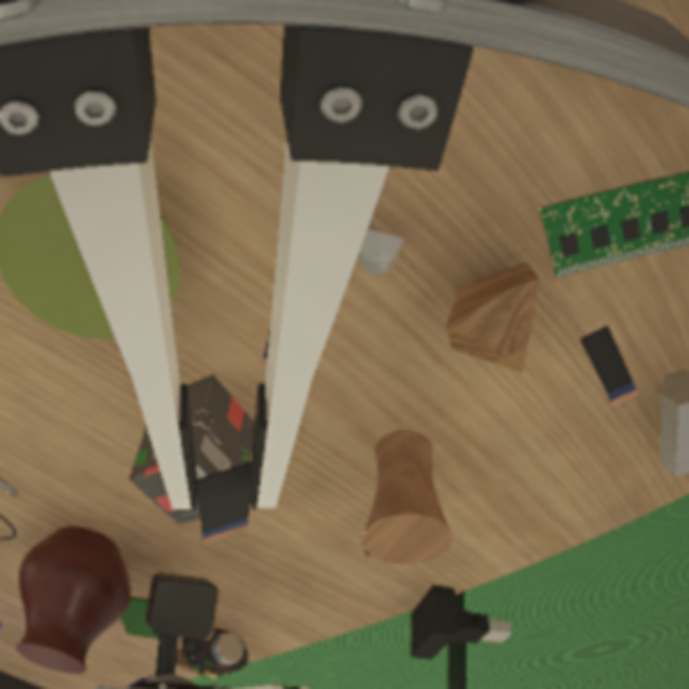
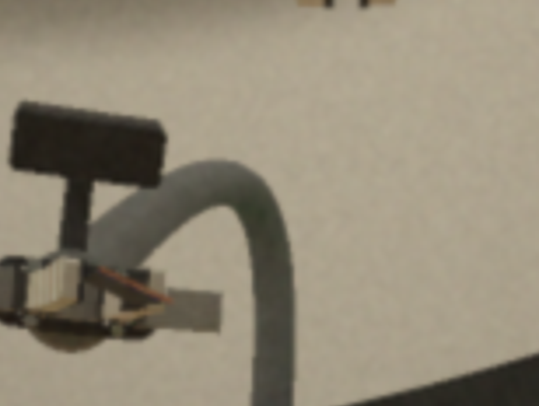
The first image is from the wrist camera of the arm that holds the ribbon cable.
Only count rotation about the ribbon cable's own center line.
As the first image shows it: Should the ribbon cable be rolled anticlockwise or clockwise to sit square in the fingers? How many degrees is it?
19.0° clockwise

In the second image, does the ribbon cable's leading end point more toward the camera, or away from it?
Toward

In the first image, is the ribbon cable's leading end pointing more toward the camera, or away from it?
Away
